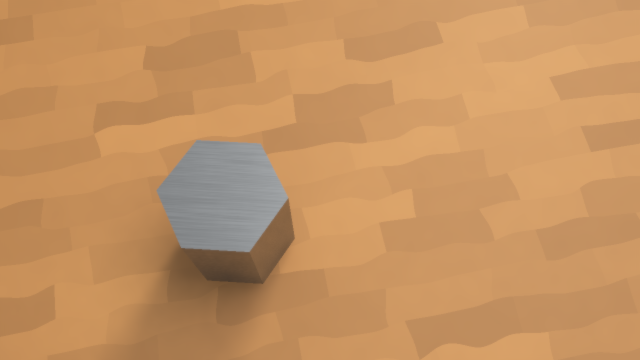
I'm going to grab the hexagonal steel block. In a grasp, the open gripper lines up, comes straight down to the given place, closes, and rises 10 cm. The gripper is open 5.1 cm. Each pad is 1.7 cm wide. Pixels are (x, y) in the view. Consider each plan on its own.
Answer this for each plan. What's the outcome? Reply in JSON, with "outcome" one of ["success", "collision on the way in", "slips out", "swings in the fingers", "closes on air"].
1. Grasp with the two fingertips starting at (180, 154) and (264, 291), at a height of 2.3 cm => {"outcome": "success"}
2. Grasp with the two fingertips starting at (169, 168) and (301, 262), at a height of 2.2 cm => {"outcome": "success"}
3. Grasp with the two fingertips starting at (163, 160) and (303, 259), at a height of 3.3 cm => {"outcome": "success"}
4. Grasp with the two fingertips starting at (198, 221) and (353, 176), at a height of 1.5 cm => {"outcome": "collision on the way in"}
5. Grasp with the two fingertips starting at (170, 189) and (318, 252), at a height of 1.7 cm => {"outcome": "success"}
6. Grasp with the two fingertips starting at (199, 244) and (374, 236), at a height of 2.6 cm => {"outcome": "collision on the way in"}
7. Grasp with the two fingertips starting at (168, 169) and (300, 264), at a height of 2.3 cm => {"outcome": "success"}
